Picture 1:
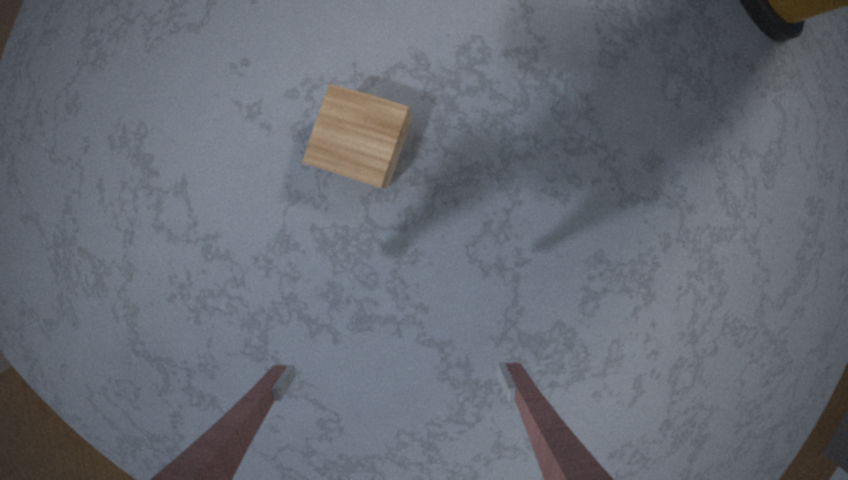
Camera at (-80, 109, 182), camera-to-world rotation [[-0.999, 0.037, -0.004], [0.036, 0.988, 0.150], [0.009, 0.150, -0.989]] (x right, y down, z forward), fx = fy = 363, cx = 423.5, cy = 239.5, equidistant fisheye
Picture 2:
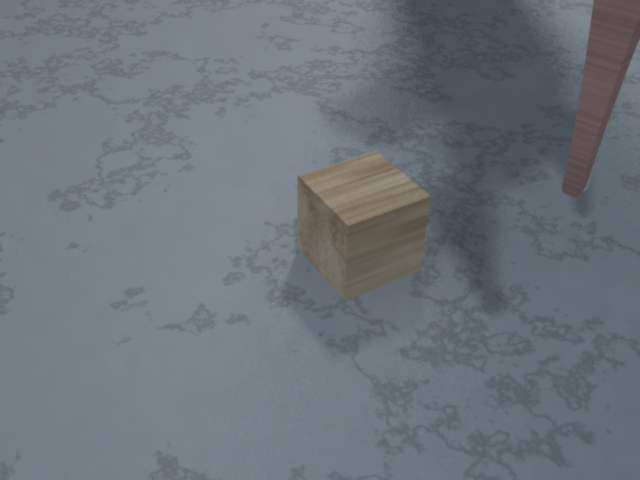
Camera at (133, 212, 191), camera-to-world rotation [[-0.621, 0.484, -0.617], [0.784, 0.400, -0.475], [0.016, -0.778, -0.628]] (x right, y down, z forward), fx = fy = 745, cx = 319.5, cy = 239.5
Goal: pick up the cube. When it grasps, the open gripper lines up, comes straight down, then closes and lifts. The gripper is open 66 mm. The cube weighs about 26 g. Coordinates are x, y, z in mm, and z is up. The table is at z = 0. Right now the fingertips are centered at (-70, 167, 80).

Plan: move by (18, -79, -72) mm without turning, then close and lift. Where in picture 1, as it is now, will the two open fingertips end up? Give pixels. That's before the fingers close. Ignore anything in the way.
(295, 148) and (429, 141)

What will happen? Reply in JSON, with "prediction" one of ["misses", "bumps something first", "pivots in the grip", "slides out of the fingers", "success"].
{"prediction": "success"}

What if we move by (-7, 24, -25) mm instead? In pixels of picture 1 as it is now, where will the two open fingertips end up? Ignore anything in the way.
(339, 392) and (500, 388)
